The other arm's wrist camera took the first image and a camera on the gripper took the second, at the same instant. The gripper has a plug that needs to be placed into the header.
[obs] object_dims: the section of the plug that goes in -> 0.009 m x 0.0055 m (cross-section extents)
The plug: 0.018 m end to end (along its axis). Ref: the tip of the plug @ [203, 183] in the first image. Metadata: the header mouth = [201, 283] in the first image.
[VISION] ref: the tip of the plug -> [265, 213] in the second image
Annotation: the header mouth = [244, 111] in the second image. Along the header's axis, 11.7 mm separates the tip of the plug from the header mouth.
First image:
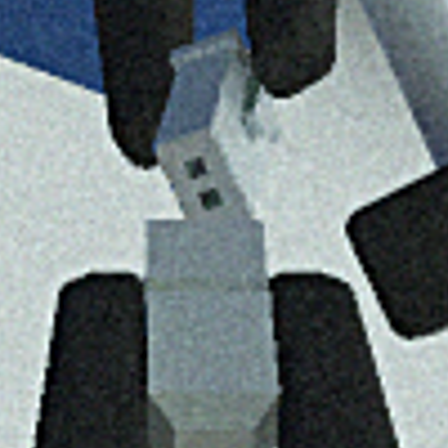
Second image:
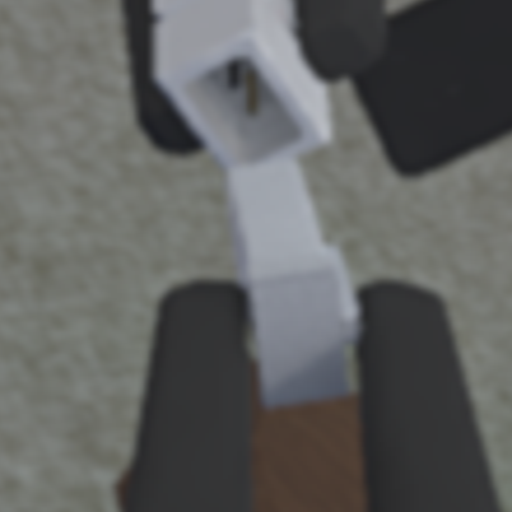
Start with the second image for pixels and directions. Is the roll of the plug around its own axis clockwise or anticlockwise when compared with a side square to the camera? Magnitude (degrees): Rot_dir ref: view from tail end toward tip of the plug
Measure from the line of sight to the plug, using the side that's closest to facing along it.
8 deg clockwise
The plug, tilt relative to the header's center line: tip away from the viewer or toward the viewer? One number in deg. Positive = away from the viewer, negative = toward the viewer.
8
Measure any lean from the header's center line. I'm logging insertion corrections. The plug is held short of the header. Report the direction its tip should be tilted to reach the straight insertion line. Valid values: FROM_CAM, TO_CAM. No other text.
TO_CAM
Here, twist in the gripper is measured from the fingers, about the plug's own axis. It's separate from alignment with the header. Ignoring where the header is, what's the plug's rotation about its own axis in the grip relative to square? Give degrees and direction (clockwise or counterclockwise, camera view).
7° counterclockwise
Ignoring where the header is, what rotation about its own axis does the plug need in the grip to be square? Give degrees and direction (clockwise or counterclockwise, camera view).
7° clockwise
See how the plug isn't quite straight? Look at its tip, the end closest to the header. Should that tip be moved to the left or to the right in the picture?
Right
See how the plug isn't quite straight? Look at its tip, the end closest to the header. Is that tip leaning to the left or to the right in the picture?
Left
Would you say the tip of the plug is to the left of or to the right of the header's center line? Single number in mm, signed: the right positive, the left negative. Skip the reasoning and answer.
1.2
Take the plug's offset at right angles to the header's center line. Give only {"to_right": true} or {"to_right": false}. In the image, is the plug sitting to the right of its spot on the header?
{"to_right": true}
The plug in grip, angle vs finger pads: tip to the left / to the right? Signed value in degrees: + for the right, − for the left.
-7
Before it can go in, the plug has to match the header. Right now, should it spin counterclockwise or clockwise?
counterclockwise
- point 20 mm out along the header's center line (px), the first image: [194, 149]
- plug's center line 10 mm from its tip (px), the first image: [217, 130]
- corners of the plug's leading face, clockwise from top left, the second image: [223, 166], [296, 155], [306, 259], [235, 270]
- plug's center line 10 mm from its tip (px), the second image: [284, 279]
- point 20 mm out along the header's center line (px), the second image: [253, 269]
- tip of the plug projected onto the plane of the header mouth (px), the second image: [260, 124]
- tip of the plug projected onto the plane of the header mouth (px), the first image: [208, 264]
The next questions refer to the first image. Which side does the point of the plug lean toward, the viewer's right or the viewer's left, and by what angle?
The viewer's left, 9°
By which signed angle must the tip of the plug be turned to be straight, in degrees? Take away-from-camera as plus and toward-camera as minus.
+5°
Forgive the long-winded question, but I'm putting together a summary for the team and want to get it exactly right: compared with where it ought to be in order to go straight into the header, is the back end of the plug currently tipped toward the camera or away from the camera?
Away
